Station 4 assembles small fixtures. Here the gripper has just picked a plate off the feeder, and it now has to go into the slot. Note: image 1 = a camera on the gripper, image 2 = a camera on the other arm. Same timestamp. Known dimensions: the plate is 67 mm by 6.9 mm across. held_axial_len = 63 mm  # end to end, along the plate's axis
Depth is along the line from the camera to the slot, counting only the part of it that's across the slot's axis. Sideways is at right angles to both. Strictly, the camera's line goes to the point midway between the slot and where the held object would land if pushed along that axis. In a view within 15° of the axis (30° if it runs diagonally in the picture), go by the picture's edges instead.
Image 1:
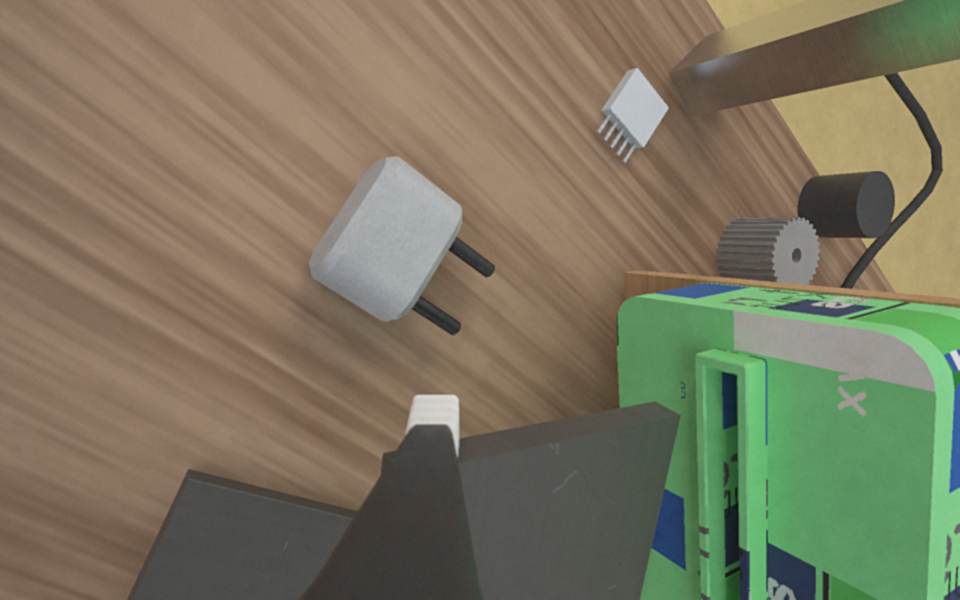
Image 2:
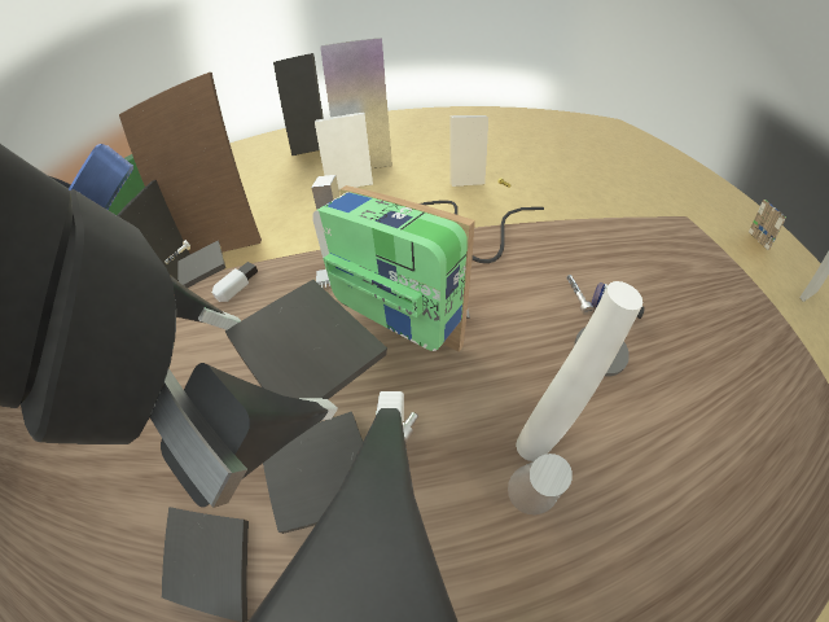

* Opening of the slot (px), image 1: [721, 513]
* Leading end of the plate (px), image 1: [638, 544]
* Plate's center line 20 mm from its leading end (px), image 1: [571, 570]
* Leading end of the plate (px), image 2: [347, 314]
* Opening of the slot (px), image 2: [365, 285]
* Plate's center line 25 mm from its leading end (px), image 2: [311, 337]
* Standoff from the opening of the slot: 20.9 mm
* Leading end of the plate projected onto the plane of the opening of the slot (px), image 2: [370, 293]
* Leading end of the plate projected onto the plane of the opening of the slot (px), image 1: [704, 515]
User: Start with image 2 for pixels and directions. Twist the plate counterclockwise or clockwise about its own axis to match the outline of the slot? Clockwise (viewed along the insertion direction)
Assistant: Counterclockwise
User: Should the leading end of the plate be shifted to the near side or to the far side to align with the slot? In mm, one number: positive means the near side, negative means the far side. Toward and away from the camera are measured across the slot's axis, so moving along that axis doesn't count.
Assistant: +2.0
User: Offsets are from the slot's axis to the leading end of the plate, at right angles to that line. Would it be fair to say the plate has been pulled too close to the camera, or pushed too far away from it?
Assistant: pushed
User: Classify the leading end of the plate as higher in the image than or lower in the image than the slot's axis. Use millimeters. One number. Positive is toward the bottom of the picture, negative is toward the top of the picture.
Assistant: +5.4
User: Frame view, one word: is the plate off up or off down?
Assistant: down
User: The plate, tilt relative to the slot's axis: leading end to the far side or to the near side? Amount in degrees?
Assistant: 0.9° to the near side
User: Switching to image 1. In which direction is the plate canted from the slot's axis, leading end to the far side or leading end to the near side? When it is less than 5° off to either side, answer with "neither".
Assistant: Far side
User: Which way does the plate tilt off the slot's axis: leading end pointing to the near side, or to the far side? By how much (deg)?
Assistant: 8.5° to the far side
